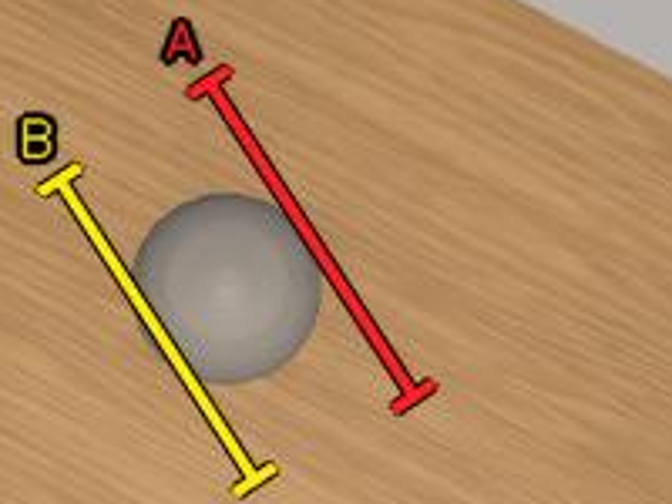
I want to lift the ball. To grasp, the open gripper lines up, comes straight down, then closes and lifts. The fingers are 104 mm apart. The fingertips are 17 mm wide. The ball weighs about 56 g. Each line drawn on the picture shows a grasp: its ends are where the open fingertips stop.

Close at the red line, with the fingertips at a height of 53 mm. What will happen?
The fingers miss it, and close on air.
